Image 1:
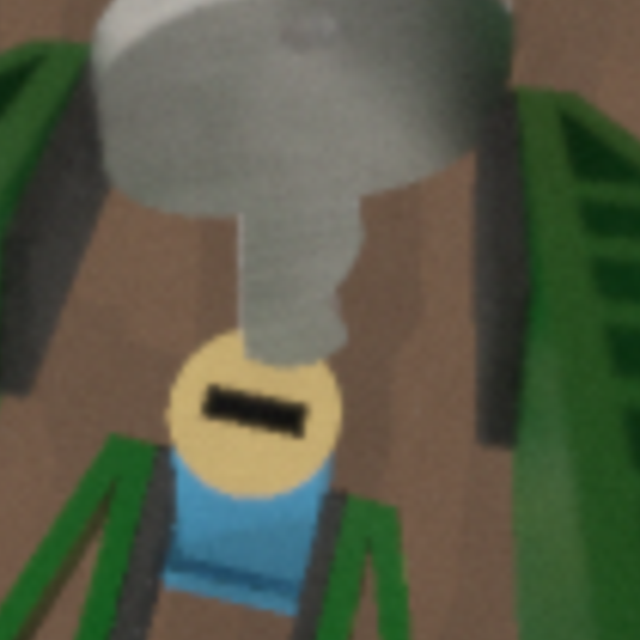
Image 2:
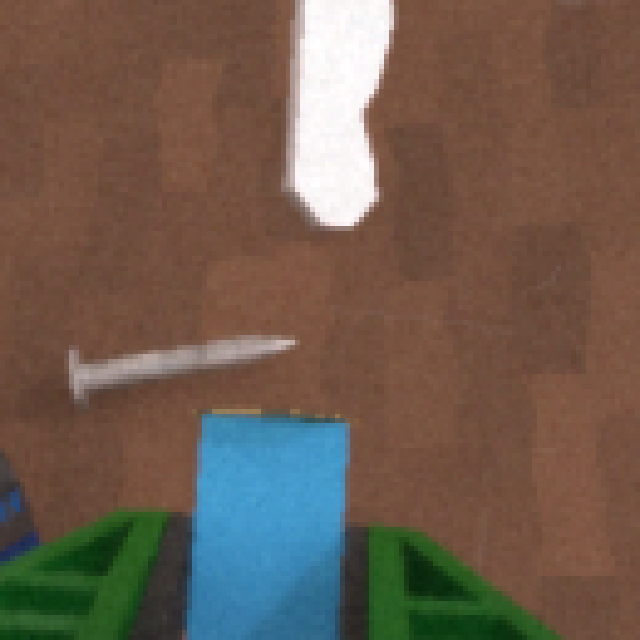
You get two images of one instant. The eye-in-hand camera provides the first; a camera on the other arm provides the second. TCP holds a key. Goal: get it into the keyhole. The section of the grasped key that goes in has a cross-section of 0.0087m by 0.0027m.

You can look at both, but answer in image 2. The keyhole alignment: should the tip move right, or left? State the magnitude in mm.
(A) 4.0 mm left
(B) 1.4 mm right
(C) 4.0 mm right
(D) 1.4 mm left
A
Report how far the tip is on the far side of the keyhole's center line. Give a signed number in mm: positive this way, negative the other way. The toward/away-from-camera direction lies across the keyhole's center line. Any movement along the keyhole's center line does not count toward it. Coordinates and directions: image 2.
-1.8
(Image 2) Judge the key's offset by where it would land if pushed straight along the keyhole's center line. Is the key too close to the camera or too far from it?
Too close
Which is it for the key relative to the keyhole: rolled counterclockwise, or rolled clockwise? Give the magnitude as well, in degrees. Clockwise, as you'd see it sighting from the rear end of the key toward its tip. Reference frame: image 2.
22.3 degrees counterclockwise
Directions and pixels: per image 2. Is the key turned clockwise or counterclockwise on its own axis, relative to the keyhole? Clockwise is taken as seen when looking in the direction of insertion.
counterclockwise
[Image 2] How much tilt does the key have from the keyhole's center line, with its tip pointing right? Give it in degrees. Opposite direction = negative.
0.0
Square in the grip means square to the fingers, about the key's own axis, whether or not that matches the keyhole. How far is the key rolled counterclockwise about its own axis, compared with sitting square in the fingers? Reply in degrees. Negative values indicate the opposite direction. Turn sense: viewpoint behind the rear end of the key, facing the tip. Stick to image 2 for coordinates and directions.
15.9
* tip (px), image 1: [297, 350]
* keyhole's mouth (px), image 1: [254, 411]
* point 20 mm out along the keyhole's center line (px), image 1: [254, 304]
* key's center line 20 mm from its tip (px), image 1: [300, 228]
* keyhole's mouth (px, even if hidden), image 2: [275, 419]
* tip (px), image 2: [331, 228]
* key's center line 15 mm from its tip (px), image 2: [340, 69]
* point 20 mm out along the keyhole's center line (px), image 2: [289, 201]
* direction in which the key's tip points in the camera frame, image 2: [-0.05, 0.97, -0.22]
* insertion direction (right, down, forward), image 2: [-0.05, 0.97, -0.22]
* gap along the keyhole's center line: 17.3 mm
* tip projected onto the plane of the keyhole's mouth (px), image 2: [320, 420]
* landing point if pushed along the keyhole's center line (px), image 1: [295, 441]
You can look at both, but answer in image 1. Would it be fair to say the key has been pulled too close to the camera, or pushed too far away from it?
pulled
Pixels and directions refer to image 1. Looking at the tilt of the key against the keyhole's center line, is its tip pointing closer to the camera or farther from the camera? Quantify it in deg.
0.0 degrees
